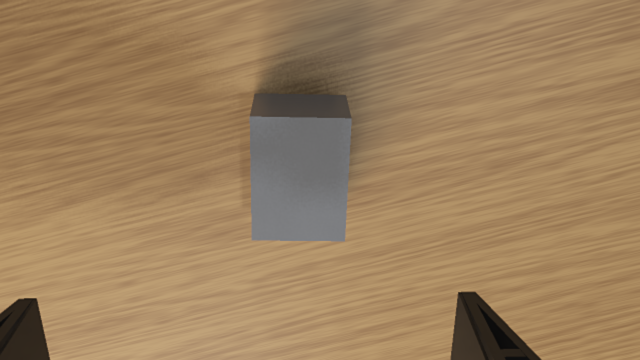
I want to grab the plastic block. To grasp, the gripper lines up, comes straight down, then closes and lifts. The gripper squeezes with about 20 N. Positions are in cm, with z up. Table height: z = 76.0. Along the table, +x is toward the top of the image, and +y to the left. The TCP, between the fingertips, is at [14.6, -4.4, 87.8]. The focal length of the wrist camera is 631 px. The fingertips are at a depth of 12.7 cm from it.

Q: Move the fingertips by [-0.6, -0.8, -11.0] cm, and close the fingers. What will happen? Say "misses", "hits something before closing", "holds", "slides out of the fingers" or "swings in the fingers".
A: holds
